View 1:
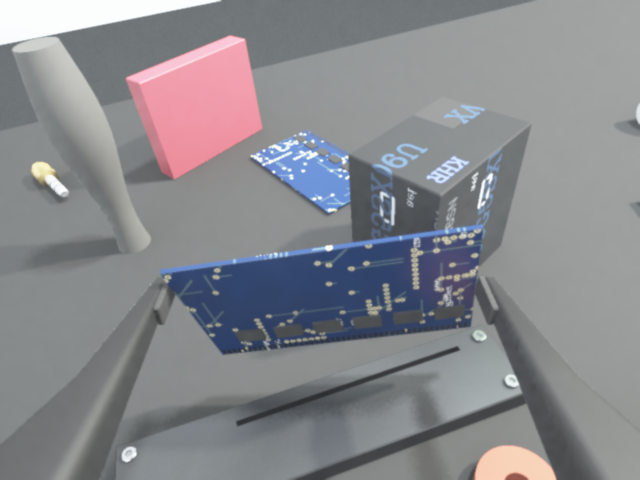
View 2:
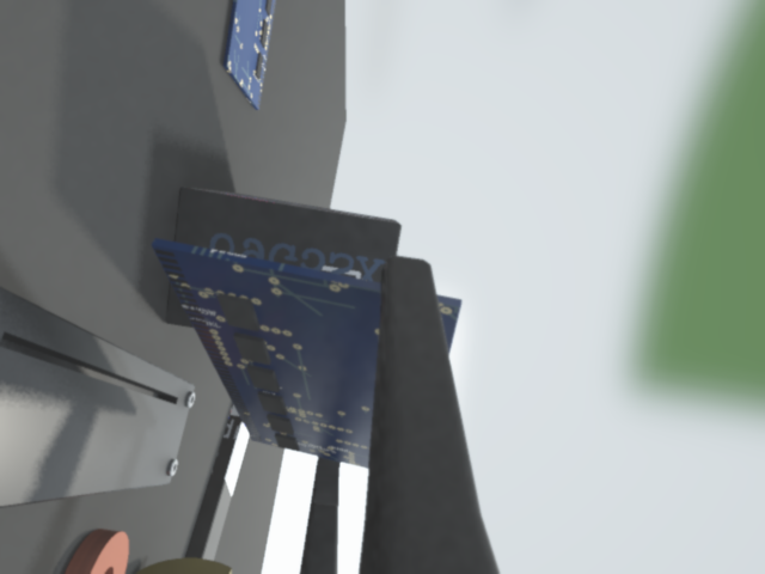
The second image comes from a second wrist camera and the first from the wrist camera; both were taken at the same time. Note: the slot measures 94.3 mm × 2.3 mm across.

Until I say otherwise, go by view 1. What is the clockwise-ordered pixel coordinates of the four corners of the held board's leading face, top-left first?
(229, 350), (463, 324), (464, 328), (228, 354)
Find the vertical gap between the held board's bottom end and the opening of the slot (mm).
21.9
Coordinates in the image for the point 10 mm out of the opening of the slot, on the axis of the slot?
(351, 370)
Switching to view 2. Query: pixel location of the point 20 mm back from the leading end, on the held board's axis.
(295, 386)
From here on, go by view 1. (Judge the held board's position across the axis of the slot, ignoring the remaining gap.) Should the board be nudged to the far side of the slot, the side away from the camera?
No
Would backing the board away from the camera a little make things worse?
Yes
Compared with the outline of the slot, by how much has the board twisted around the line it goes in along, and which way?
Clockwise, 17°.
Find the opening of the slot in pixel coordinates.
(352, 384)
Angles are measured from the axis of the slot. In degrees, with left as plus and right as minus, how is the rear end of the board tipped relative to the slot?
+6°
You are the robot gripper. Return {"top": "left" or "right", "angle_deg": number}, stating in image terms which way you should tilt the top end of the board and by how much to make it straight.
{"top": "right", "angle_deg": 6}
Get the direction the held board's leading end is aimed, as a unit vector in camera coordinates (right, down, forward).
[0.19, 0.64, 0.74]
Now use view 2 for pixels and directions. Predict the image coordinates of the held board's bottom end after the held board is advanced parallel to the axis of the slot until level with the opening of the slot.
(126, 354)
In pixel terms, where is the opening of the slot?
(120, 380)
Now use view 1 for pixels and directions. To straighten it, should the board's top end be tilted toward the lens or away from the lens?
Away from the lens, 7 degrees.
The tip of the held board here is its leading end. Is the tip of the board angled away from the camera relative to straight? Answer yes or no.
yes
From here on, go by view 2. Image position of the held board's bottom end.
(216, 368)
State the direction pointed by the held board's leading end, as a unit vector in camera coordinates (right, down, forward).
[-0.97, -0.19, 0.13]
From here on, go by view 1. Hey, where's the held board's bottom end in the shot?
(342, 339)
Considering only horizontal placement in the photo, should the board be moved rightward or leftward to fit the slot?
It should be moved rightward.
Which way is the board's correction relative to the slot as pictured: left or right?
Right
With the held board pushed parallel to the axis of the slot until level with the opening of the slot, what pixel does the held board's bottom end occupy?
(345, 371)
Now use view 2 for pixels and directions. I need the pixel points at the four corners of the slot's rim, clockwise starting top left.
(10, 333), (176, 397), (174, 404), (5, 348)
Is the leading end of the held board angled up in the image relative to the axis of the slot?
Yes
